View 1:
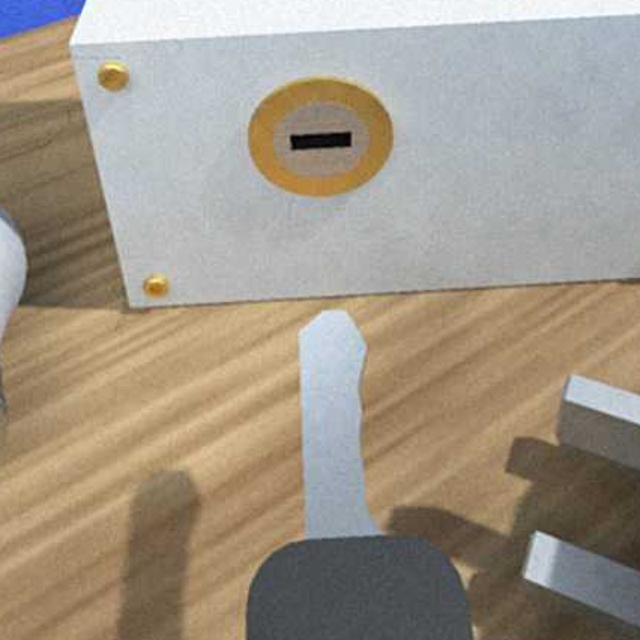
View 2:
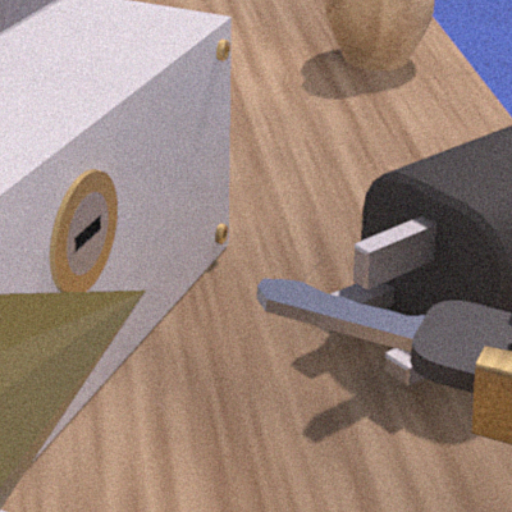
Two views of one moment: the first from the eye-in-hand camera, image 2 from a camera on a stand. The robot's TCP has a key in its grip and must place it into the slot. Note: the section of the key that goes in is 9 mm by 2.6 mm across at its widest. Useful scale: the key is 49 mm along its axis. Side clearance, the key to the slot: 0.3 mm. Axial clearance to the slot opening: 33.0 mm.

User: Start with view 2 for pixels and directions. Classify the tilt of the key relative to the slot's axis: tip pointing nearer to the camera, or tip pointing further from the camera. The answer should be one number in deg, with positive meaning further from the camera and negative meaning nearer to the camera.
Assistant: -1

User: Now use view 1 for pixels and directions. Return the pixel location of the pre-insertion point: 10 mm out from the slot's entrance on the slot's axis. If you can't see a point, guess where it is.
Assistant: (323, 181)

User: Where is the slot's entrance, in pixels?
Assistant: (320, 141)

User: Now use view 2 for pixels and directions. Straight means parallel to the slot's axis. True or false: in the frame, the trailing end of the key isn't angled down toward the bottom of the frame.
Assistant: False

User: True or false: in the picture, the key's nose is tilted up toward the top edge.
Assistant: True

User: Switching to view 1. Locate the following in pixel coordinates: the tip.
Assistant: (334, 317)

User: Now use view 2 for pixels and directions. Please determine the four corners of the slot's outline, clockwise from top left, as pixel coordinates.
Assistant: (74, 237), (100, 214), (101, 229), (74, 253)

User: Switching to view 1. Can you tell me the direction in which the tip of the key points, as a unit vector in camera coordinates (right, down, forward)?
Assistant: [-0.05, -0.59, 0.81]

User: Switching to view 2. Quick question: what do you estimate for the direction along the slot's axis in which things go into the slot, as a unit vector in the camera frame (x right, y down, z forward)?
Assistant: [-0.92, -0.18, 0.34]

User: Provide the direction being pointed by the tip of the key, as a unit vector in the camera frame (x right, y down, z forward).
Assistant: [-0.92, -0.22, 0.32]

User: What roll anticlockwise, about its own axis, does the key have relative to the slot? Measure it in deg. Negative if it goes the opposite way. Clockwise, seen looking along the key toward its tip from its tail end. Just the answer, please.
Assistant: -1

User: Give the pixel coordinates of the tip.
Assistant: (260, 288)

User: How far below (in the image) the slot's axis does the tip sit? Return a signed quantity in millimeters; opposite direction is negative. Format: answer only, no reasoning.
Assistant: 2.6

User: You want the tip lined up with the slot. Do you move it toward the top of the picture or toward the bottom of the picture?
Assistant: Up

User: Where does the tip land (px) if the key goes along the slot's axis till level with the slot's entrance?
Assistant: (88, 248)

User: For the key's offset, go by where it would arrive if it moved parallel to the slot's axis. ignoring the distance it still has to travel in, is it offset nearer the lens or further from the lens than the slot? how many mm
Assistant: further from the lens, 1.8 mm

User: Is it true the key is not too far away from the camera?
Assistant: No

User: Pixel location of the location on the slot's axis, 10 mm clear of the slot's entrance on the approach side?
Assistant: (138, 245)

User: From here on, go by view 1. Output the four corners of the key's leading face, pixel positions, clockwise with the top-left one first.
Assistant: (323, 311), (344, 309), (344, 323), (323, 324)

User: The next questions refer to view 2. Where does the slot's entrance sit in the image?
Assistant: (87, 233)

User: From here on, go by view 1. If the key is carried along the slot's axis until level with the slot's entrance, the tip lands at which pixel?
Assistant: (322, 156)

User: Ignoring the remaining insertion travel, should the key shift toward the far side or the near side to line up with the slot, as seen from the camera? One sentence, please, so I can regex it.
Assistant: It should shift toward the near side.

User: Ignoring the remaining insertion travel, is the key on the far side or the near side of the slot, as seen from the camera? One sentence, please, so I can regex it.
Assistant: It is on the far side.
